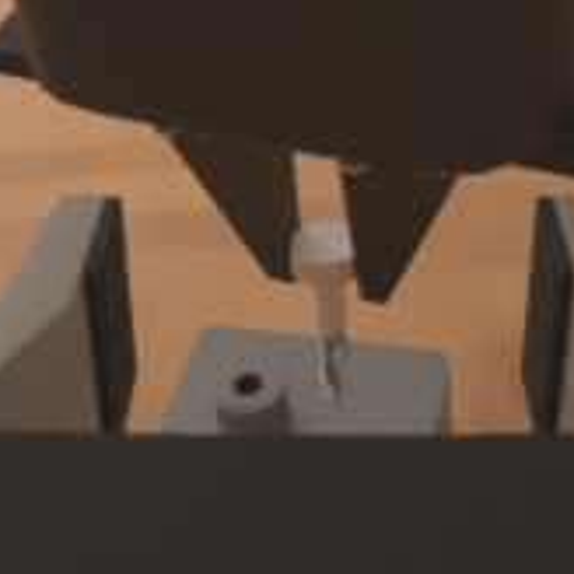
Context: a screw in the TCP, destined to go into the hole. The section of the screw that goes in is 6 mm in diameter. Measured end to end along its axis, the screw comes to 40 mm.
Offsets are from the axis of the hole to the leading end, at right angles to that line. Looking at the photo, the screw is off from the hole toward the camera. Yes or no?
Yes

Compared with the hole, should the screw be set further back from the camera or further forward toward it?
Further back

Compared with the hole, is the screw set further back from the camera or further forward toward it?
Further forward

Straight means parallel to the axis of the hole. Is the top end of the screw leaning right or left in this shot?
Right.

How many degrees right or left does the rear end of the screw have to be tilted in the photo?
4° left.

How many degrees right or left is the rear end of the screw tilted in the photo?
4° right.

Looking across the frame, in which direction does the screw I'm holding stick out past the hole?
To the right.

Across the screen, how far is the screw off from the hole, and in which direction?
18 mm to the right

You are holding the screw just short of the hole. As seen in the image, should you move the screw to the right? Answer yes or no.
No

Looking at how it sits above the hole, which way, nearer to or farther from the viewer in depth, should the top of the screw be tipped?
Toward the viewer

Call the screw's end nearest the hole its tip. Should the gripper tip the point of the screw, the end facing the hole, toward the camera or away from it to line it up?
Away from it
